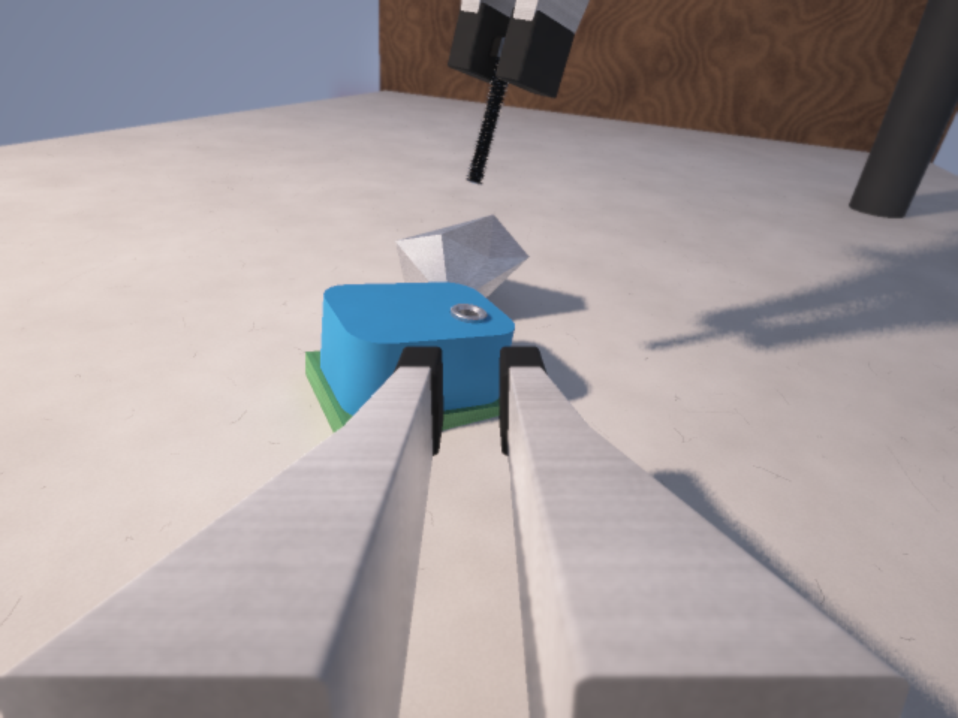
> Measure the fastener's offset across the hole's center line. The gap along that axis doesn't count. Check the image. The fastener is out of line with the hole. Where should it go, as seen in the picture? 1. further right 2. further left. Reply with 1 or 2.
1
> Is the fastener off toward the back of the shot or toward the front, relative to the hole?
Toward the back
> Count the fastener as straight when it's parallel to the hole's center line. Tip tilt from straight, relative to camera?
6° toward the camera.
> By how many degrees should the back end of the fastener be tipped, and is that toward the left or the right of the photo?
5°, toward the left.
